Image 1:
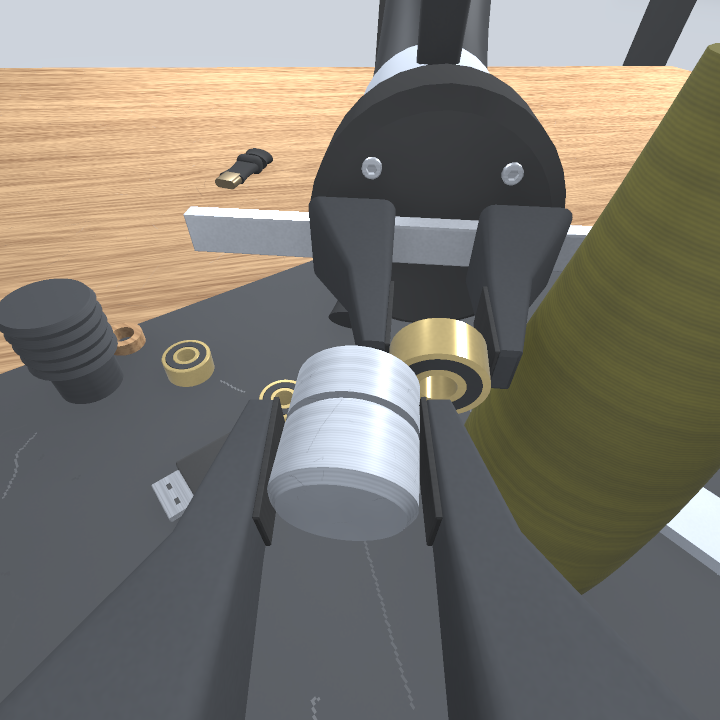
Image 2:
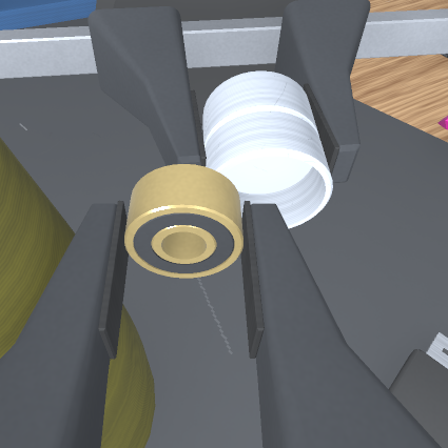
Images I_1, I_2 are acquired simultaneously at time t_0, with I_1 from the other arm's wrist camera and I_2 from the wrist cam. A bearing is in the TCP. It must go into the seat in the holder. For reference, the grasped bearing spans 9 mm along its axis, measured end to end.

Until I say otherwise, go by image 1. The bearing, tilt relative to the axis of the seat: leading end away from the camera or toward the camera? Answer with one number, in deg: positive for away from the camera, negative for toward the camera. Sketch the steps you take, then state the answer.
Leading end at (437, 387)
10 mm back along its center line: (437, 347)
If it were straight, that would be at (436, 349)
The difference has a component of 1.6 px toward the camera
At about 3.55 px/mm, that's 1.6 / 3.55 = 0.5 mm
Its rear end leans asin(0.5 / 10) = 3° that way, so its leading end points away from the camera
Final answer: 3
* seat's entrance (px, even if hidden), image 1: (358, 387)
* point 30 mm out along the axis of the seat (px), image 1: (372, 287)
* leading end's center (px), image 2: (185, 203)
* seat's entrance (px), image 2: (268, 196)
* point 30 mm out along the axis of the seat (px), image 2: (295, 377)
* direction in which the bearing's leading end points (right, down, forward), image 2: [0.01, -0.67, 0.75]
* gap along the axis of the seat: 1.6 mm
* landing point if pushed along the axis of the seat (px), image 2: (185, 196)
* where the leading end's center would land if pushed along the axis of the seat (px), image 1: (437, 394)
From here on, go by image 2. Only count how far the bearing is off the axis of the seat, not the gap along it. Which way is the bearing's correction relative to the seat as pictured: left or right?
Right
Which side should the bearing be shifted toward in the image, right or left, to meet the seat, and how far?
Right, 14.4 mm
